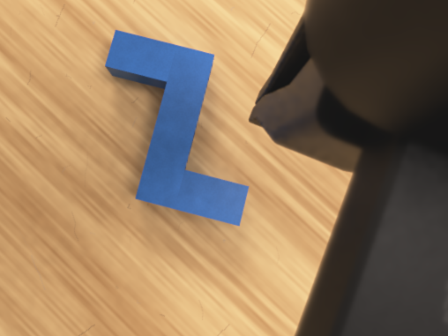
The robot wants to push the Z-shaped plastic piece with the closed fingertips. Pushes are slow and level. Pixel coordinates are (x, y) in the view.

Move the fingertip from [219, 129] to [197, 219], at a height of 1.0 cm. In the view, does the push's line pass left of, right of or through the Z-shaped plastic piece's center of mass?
Right of it

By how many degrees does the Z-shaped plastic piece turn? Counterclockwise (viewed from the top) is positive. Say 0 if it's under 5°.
-15
